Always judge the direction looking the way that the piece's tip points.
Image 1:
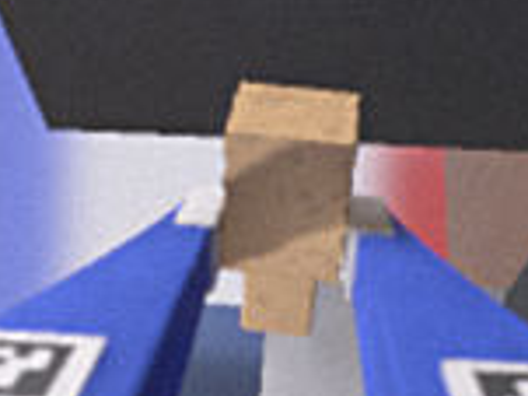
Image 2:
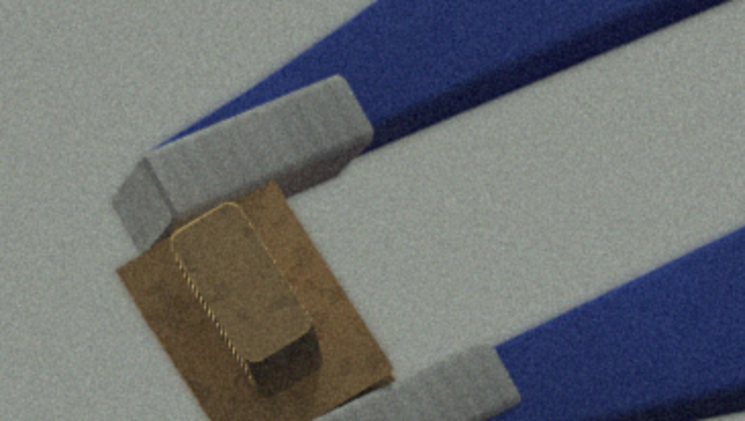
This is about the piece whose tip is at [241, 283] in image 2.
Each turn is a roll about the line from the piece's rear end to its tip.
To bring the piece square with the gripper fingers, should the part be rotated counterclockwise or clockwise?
counterclockwise
